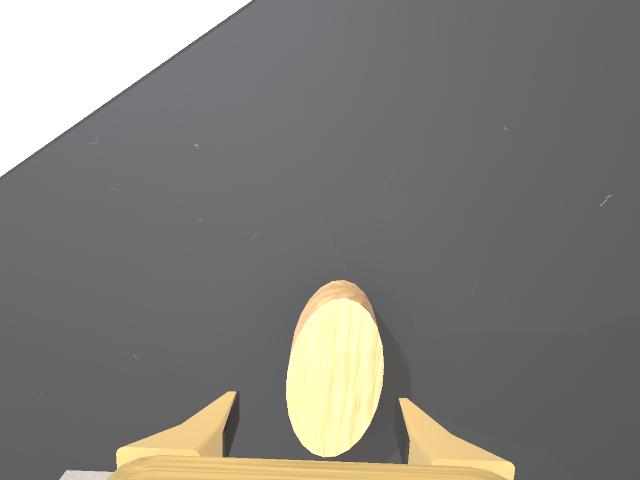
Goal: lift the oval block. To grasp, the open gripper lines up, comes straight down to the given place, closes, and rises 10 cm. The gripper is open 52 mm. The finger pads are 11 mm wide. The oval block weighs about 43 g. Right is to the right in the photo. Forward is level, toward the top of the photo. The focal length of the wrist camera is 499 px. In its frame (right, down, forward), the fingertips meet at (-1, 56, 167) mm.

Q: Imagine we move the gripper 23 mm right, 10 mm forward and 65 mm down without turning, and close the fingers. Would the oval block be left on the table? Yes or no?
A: Yes
